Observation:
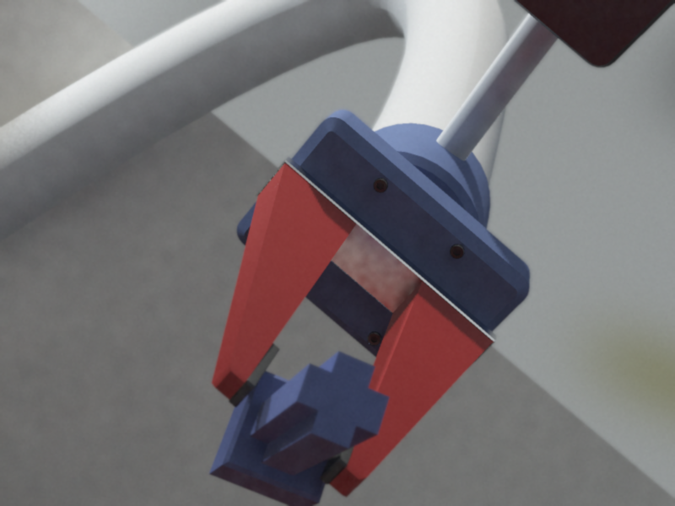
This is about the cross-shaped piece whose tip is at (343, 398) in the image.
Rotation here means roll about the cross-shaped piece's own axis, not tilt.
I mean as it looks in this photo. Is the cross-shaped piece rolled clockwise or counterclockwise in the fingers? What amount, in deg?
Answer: Counterclockwise, 18 deg
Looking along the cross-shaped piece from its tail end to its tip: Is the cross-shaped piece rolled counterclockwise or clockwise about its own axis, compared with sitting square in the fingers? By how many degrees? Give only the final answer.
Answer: Clockwise, 18 deg
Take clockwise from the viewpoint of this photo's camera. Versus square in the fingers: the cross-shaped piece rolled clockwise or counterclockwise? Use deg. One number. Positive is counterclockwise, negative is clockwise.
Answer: 18
